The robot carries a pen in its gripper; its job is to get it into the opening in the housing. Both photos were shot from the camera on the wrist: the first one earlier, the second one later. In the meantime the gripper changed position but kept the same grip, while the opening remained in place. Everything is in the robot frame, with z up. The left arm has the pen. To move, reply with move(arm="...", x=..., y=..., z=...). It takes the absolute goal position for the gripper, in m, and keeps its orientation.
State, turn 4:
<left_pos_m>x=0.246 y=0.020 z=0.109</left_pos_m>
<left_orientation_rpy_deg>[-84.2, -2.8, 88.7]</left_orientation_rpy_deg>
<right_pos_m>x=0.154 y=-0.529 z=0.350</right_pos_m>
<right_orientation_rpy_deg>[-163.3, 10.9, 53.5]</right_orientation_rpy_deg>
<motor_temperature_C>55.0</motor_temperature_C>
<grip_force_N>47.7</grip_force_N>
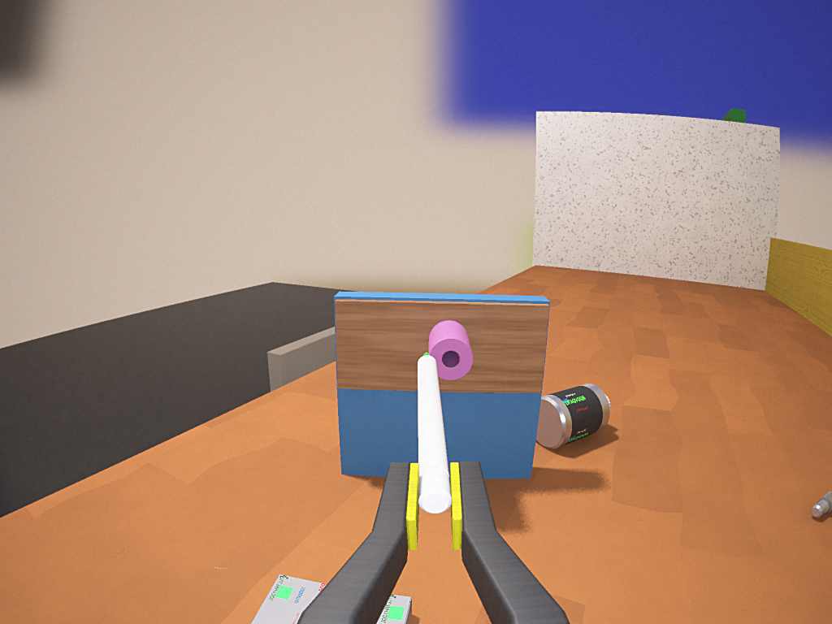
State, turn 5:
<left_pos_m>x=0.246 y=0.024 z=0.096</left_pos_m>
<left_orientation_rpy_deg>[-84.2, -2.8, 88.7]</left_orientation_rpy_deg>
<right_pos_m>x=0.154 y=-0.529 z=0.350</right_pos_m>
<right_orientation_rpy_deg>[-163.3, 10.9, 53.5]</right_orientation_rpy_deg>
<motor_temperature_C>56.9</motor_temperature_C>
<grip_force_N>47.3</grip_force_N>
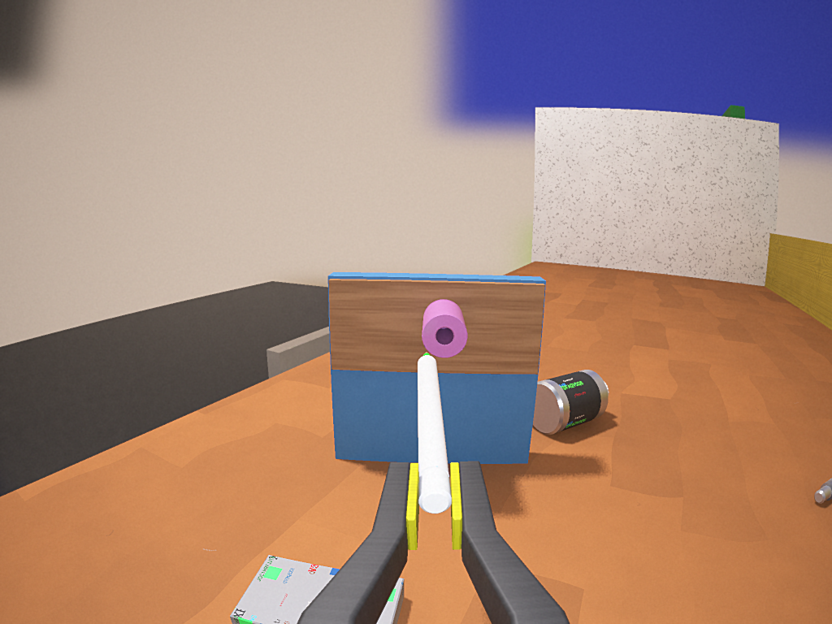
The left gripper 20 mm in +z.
move(arm="left", x=0.246, y=0.024, z=0.116)
